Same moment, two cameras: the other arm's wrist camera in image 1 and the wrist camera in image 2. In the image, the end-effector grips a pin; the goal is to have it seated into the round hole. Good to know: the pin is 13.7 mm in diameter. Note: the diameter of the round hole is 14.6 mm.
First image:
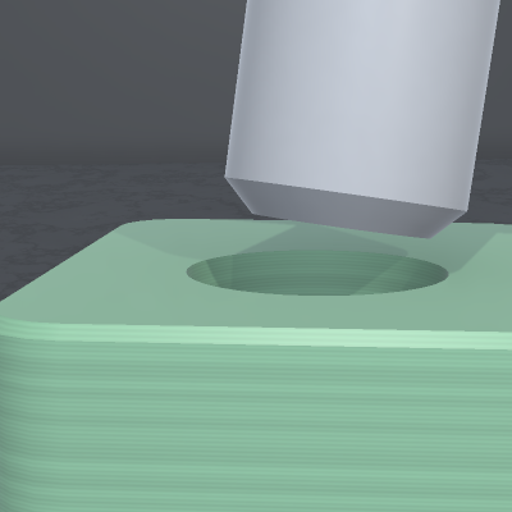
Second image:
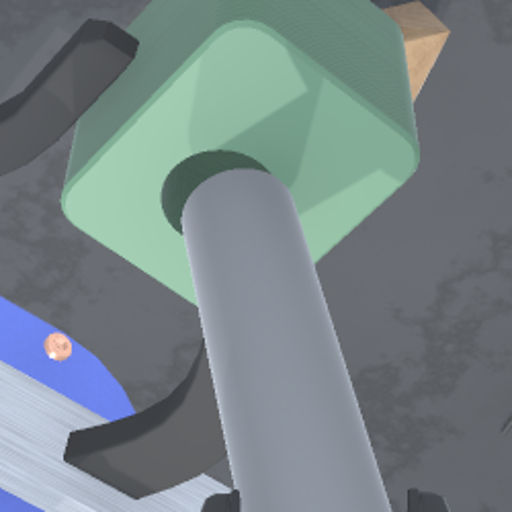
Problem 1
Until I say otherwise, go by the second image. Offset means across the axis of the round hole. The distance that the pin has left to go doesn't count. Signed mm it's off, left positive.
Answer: -2.0 mm

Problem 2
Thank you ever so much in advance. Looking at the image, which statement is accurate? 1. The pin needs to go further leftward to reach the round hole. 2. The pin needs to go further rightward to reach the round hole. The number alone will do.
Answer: 1

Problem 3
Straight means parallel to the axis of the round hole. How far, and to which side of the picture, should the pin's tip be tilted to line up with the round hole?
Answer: 10° to the right

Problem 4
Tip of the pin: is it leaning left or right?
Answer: Left.

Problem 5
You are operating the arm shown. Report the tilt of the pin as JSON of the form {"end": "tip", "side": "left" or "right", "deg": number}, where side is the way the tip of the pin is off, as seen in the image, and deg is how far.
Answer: {"end": "tip", "side": "left", "deg": 10}
